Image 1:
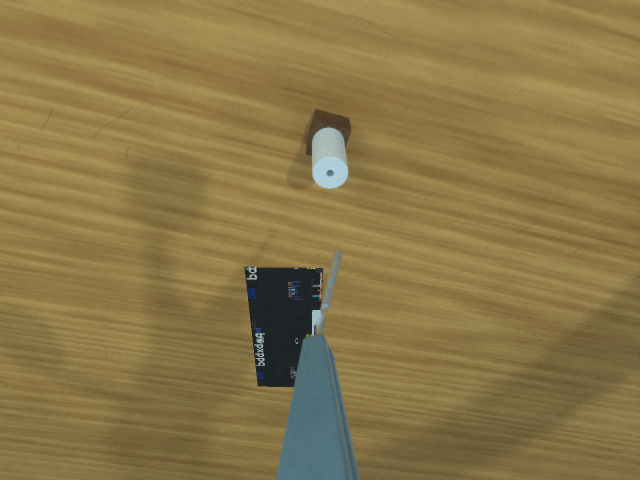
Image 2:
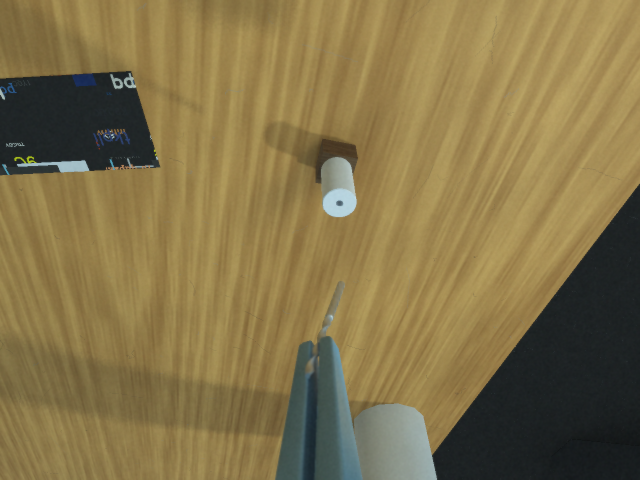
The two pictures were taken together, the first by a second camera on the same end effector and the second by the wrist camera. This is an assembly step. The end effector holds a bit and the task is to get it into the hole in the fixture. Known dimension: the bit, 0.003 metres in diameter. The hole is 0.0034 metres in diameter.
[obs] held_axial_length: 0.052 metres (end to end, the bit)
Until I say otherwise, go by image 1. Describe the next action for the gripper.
Swing the bit's back end 15° right and 13° to the near side, pivoting on its leading end. Shift the bit 1.1 mm left and 2.1 mm to the near side. Then slide it straight in.
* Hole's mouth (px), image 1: (330,173)
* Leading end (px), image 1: (338,252)
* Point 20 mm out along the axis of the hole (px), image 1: (331,196)
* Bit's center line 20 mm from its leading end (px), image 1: (327,298)
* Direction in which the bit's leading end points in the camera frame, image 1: [0.24, -0.77, 0.60]
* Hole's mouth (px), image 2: (339,203)
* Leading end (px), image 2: (341,283)
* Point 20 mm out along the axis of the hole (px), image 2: (341,228)
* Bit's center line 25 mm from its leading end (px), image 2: (327,320)
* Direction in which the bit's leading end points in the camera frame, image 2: [0.25, -0.41, 0.88]
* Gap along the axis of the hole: 54.7 mm
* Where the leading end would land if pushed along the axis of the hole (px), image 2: (335,205)
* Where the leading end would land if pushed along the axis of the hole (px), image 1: (332,177)
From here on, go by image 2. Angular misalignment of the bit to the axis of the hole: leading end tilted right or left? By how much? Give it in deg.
13° right
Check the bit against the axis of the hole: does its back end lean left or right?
Left
